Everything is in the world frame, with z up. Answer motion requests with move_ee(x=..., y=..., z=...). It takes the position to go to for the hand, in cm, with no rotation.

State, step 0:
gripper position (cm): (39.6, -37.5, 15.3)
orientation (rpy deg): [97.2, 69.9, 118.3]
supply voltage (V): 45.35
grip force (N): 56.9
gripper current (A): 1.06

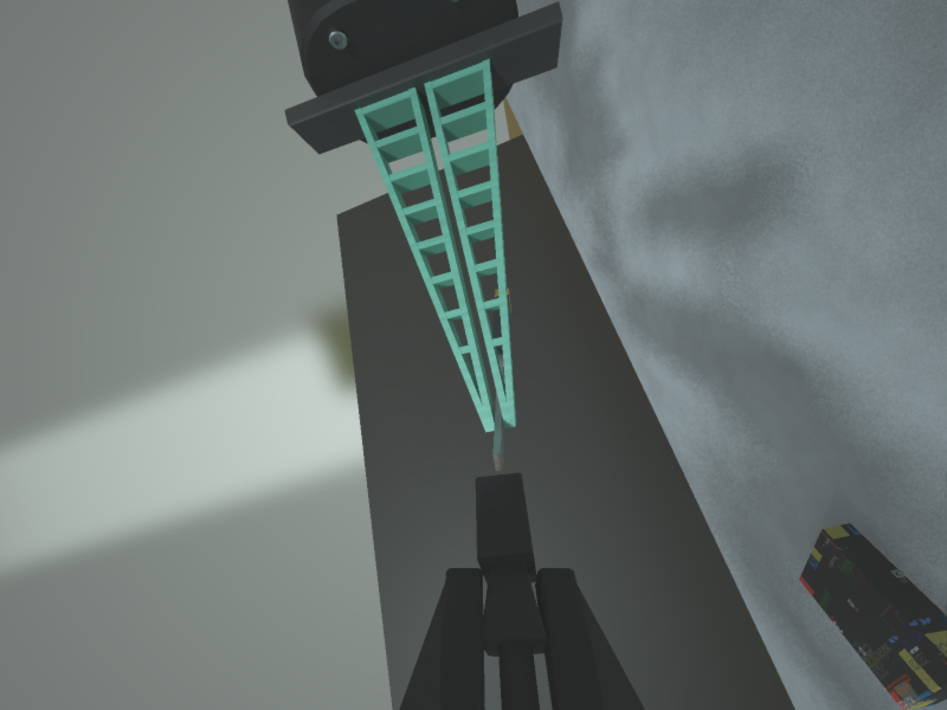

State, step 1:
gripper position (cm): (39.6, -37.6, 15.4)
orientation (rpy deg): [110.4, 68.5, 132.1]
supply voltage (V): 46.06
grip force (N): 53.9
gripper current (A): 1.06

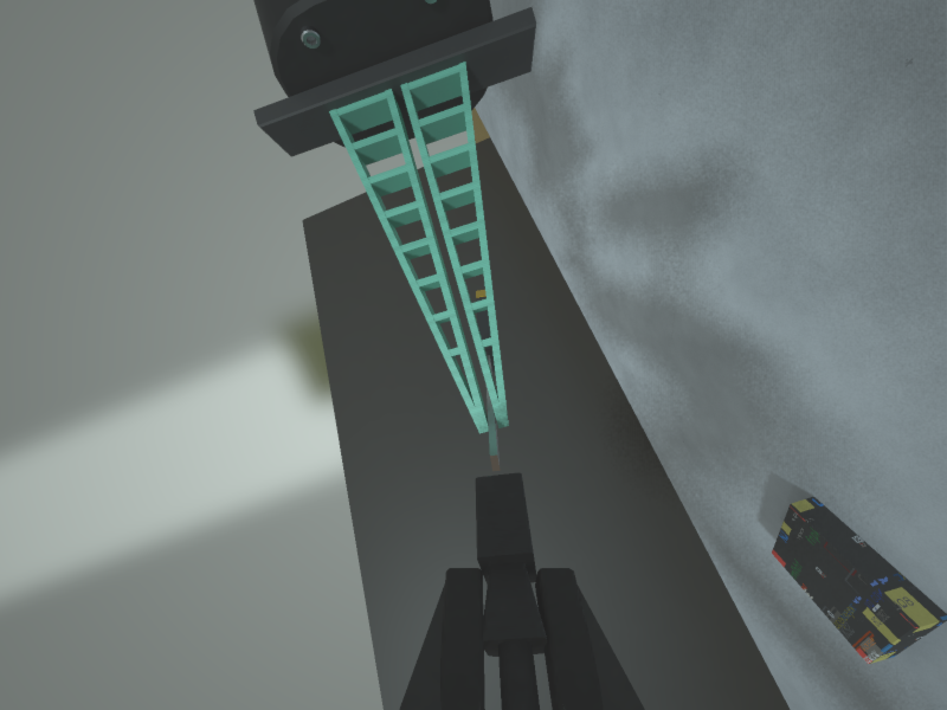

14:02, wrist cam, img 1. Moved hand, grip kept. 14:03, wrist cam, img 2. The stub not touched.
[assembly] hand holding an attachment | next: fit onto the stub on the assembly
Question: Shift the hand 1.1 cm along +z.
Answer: move_ee(x=39.6, y=-37.6, z=16.5)
